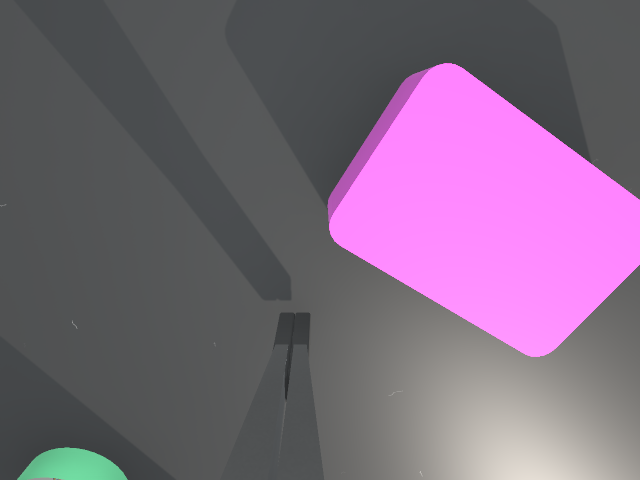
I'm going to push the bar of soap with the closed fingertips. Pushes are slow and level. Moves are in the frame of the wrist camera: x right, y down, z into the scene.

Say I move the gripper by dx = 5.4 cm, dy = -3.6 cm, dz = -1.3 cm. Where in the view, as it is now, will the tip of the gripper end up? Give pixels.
[444, 231]

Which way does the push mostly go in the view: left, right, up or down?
right

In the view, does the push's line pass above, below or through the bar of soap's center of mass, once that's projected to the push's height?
Through it

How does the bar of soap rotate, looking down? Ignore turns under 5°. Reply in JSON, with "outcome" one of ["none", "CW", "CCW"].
{"outcome": "none"}
